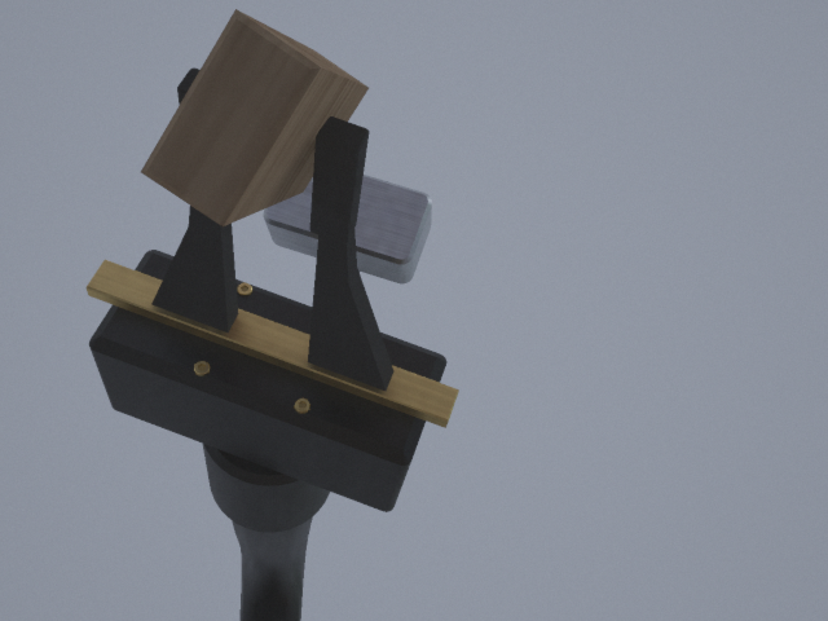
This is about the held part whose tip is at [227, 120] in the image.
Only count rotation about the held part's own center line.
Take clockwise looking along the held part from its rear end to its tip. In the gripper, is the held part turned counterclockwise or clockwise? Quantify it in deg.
15° counterclockwise
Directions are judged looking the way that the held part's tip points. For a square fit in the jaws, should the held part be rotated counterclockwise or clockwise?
clockwise
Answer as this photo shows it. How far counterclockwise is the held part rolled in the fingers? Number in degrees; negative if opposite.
-15
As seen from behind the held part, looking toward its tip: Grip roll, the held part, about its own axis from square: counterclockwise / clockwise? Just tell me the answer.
counterclockwise
